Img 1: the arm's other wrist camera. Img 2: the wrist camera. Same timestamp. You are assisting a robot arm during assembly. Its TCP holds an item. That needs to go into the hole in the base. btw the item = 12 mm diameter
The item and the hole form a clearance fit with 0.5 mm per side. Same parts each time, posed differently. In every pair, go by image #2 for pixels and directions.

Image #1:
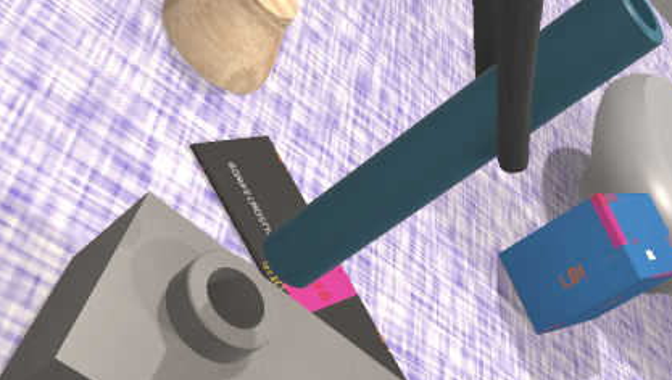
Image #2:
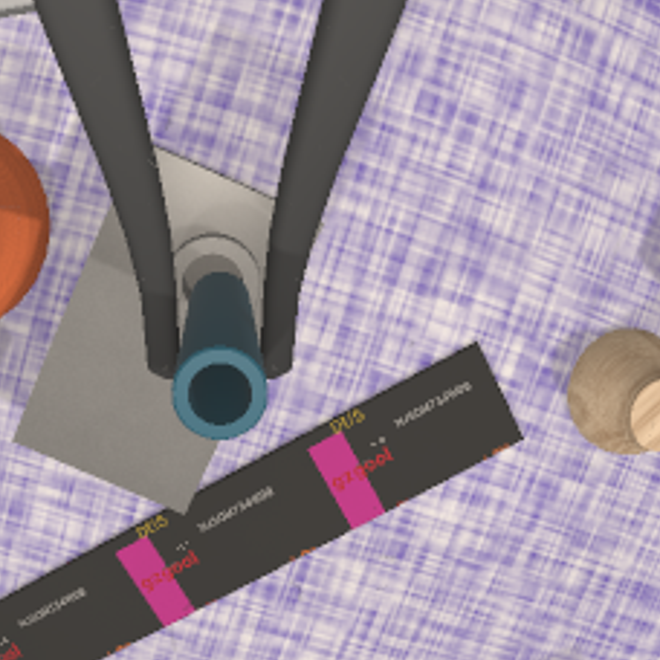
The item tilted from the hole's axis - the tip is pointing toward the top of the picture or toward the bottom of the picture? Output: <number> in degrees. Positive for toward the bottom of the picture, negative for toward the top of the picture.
0
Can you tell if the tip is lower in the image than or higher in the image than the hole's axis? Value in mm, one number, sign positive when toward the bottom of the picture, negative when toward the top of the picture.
+1.6
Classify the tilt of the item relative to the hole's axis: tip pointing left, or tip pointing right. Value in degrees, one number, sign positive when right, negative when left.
0
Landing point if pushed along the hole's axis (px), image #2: [219, 291]
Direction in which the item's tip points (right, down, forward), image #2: [0.00, -0.36, 0.93]

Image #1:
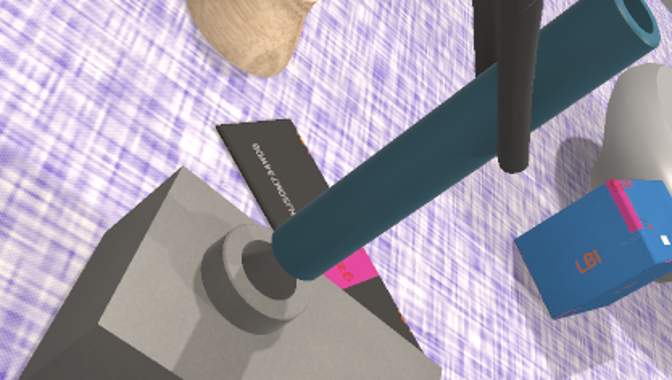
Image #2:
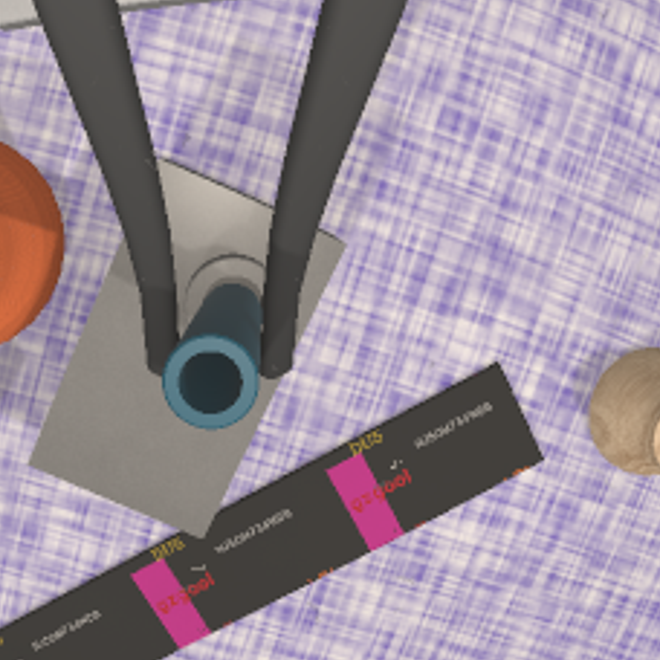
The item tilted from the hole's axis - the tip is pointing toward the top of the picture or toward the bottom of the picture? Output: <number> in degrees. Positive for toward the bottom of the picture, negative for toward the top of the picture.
+3
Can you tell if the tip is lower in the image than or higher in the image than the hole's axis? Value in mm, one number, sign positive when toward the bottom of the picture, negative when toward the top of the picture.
-0.1
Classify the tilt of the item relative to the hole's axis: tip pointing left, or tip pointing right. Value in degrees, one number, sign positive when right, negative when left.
+3
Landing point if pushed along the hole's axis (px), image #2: [231, 306]
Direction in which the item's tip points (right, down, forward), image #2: [0.04, -0.32, 0.95]

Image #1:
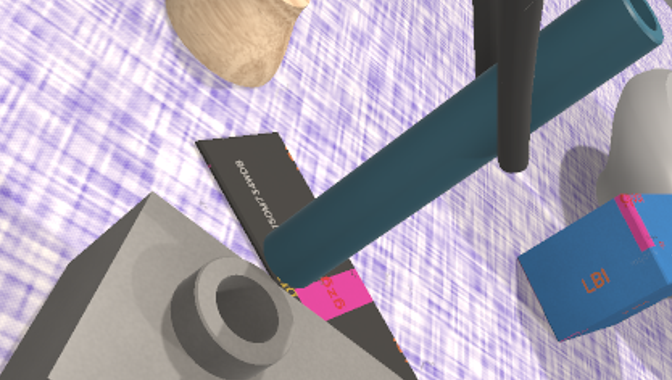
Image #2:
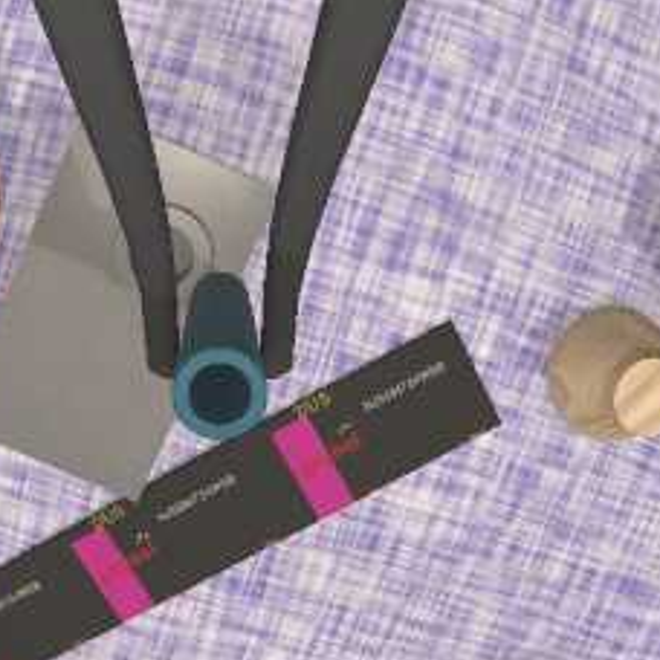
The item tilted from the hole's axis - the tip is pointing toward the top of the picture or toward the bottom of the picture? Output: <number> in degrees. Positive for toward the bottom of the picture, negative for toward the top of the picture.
0
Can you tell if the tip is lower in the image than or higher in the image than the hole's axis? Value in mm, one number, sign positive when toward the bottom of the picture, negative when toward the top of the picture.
+9.0
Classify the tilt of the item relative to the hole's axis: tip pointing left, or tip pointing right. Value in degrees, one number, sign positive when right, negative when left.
0
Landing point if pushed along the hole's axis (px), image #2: [219, 299]
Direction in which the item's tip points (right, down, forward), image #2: [0.00, -0.36, 0.93]

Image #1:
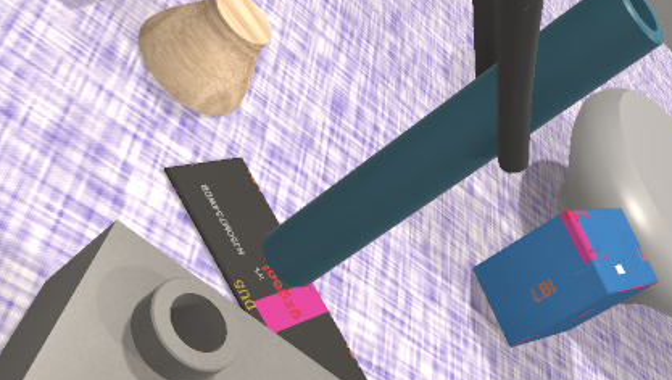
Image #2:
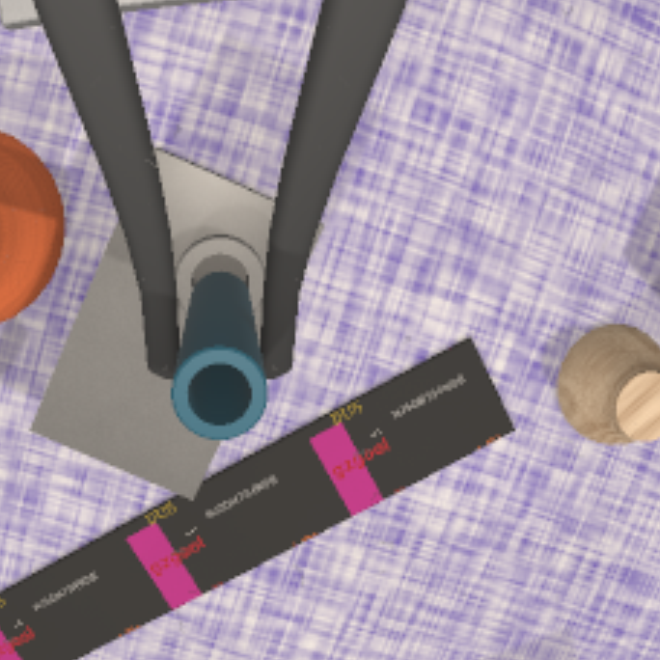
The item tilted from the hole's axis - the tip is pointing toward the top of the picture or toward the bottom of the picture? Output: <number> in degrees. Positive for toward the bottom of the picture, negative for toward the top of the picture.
0
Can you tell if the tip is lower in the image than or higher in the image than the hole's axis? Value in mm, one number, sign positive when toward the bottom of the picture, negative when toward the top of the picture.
+0.2
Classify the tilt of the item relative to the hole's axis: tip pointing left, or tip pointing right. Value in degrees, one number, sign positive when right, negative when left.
0
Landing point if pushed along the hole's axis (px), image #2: [220, 283]
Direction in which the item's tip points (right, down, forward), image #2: [0.00, -0.36, 0.93]

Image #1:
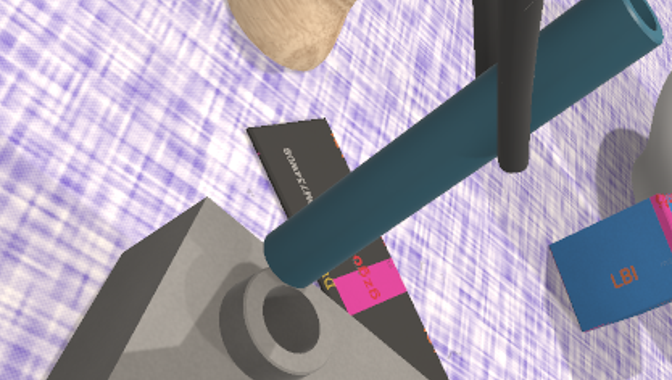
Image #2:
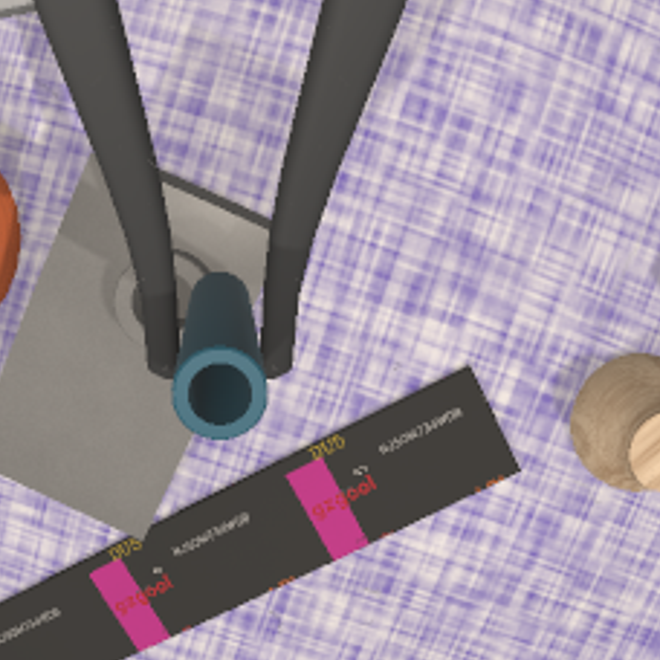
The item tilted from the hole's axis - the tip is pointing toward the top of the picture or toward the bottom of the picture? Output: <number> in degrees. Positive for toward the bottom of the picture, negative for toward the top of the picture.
0
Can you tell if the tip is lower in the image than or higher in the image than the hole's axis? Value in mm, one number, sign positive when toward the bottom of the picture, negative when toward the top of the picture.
-0.6
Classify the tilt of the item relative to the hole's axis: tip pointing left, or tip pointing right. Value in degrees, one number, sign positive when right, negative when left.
-6
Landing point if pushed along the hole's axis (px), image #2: [220, 300]
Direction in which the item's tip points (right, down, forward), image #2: [0.00, -0.36, 0.93]
